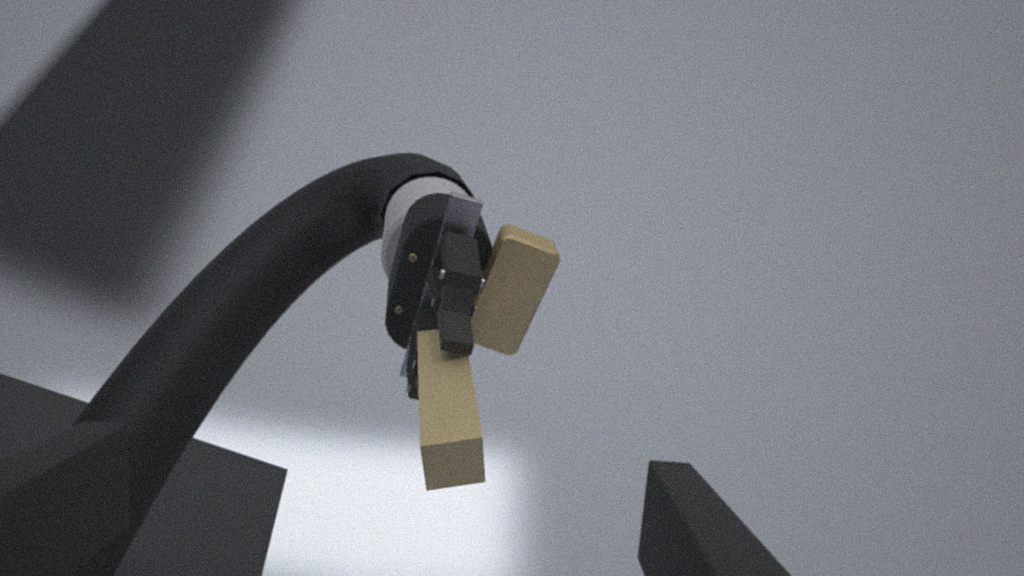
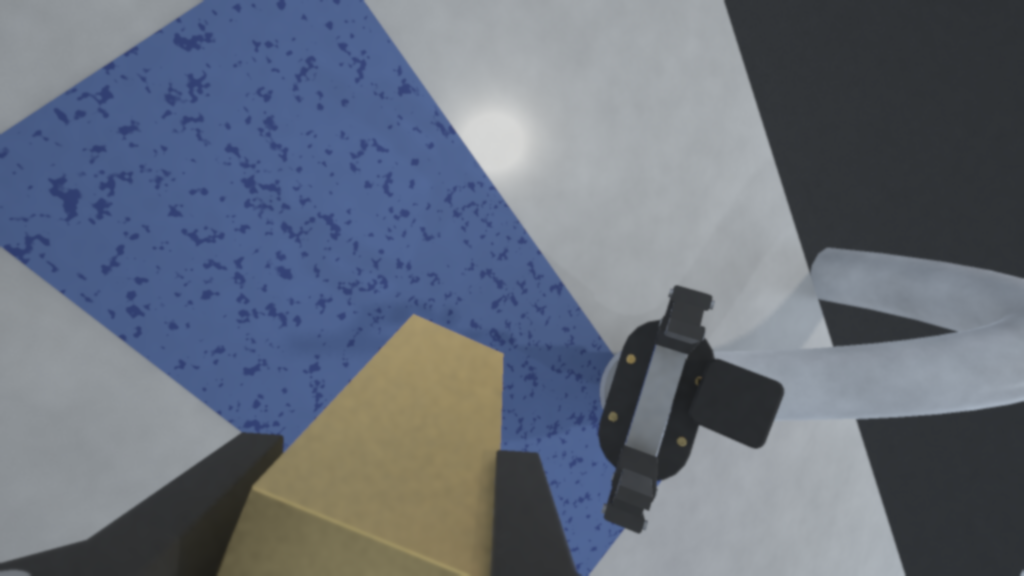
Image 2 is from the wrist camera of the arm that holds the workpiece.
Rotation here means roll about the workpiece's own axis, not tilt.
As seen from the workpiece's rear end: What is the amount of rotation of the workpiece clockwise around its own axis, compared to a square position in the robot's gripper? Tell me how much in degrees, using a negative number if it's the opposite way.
20
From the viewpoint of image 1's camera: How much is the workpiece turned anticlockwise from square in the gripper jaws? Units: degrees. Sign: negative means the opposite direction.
20
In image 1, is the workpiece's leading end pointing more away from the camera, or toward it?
Toward
